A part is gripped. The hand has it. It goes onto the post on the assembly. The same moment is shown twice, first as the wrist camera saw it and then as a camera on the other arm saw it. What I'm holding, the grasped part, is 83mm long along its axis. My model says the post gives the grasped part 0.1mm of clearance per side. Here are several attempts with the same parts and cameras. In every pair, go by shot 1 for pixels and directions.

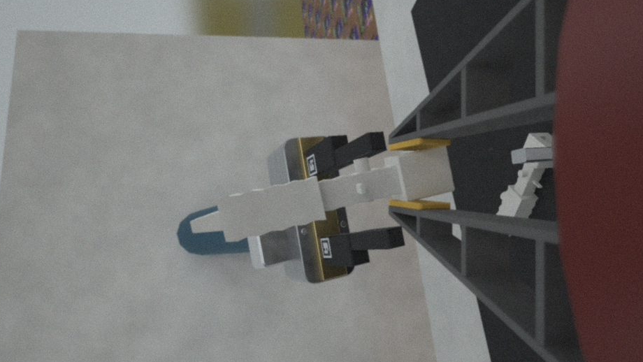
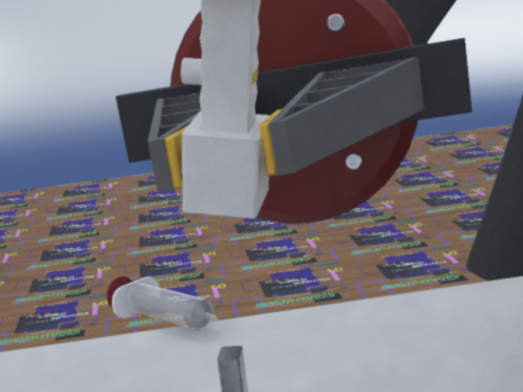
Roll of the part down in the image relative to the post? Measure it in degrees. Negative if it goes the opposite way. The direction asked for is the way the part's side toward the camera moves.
4
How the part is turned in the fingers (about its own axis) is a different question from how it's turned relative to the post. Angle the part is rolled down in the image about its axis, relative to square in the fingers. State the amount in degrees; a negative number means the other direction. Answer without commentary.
1
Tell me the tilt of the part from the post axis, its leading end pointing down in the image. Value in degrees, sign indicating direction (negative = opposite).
-9
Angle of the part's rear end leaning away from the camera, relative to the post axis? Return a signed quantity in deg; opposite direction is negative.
6
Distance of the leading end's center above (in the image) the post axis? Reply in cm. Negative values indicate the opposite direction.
-0.28
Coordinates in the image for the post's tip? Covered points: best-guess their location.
[518, 156]

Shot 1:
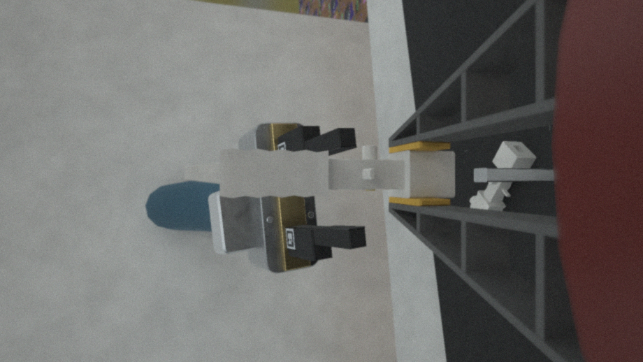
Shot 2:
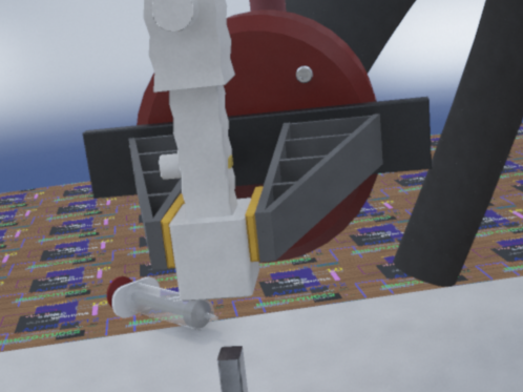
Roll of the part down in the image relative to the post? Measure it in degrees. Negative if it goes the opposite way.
0
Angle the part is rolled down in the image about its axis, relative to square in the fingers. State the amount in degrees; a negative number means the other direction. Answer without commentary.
0
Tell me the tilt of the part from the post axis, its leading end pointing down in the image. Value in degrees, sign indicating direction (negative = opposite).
0
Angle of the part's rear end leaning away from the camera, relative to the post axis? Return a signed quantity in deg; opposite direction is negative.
0
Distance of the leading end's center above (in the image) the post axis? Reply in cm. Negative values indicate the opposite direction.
0.00
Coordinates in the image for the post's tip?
[480, 175]

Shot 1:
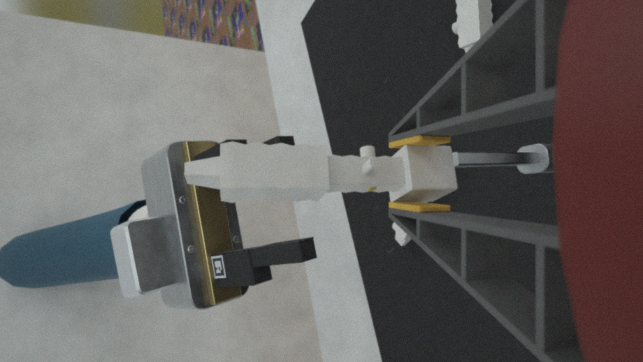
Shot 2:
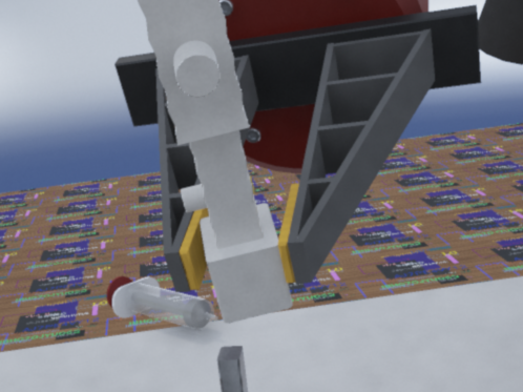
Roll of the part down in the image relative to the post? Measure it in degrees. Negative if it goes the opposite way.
-10
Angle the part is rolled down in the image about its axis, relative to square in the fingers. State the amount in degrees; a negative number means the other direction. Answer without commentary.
-17
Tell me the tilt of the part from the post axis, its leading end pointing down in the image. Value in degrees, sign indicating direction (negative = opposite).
2
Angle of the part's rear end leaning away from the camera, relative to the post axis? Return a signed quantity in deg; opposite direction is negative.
17
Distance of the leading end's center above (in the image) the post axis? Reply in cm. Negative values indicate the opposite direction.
-0.54
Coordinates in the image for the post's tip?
[450, 160]

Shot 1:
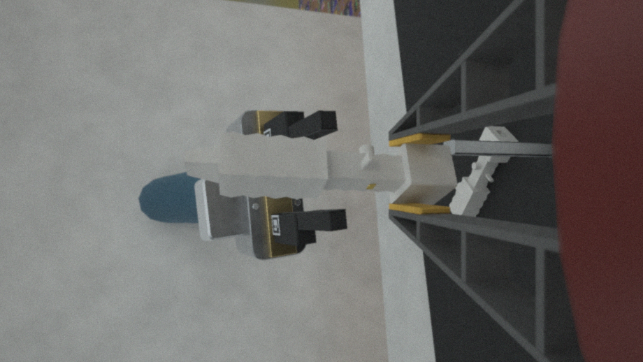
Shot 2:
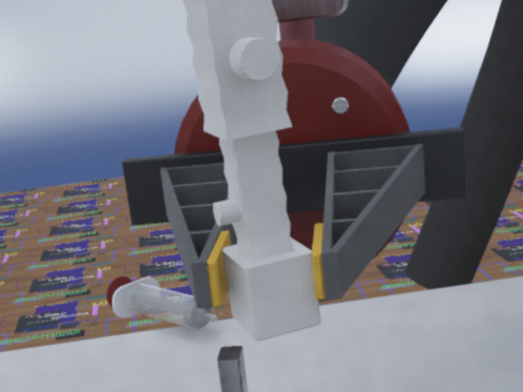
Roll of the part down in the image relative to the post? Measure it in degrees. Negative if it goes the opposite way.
-24
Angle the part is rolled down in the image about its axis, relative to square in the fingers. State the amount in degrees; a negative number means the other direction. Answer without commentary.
-24
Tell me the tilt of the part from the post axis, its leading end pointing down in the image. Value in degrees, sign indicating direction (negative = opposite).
2
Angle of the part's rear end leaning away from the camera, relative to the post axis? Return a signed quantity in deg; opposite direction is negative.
1
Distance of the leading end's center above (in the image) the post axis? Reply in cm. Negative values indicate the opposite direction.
-1.03
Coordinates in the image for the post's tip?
[449, 147]
